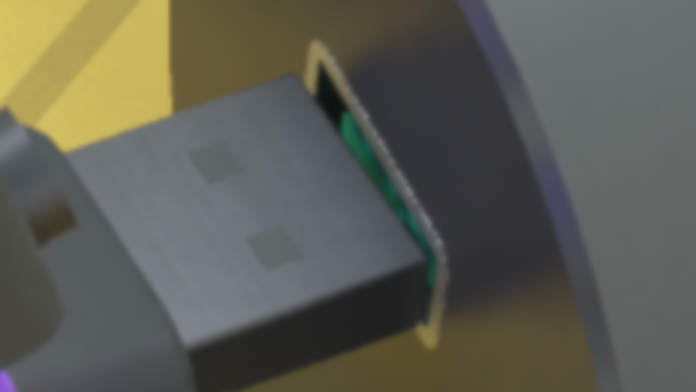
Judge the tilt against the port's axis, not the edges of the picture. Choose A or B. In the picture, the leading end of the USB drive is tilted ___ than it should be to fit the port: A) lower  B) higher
B

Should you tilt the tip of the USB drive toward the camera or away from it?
toward

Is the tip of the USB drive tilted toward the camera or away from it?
away

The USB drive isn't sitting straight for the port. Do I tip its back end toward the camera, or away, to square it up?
Away
